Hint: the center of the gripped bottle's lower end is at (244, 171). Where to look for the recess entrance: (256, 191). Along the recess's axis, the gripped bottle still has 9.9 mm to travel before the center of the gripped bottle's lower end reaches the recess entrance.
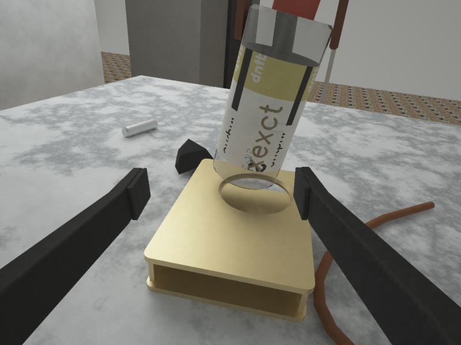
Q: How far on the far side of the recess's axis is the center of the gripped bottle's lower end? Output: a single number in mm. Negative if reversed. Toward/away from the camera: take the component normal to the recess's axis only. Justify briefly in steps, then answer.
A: Leading end at (244, 171), recess at (256, 191)
Gap along the axis ≈ 9.9 mm
Pushed straight in, it lands at (243, 182)
Its miss has a component of 7.3 px farther from the camera
Scale that way ≈ 0.67 px/mm
Offset = 7.3 / 0.67 = 10.9 mm
=> +10.9
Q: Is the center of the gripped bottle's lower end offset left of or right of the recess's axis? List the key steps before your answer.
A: Leading end at (244, 171), recess at (256, 191)
Gap along the axis ≈ 9.9 mm
Pushed straight in, it lands at (243, 182)
Its miss has a component of 14.0 px left
Scale that way ≈ 1.3 px/mm
Offset = 14.0 / 1.3 = 10.8 mm
=> Left
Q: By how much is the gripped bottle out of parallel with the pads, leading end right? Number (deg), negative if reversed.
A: -10
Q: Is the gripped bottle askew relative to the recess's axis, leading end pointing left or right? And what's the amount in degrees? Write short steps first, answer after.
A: Leading end at (244, 171)
50 mm back along its center line: (262, 111)
If it were straight, that would be at (251, 108)
The difference has a component of 11.9 px right
At about 1.46 px/mm, that's 11.9 / 1.46 = 8.2 mm
Its top leans asin(8.2 / 50) = 9° that way, so its leading end points left
=> 9 degrees left
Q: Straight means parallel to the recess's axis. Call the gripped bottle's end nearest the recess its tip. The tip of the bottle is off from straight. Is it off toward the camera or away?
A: away
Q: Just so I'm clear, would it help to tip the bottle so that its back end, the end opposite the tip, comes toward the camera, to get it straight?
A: No
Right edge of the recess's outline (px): (291, 196)
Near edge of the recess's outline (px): (254, 212)
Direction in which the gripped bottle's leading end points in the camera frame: [-0.23, 0.83, 0.51]
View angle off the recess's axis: 58 degrees
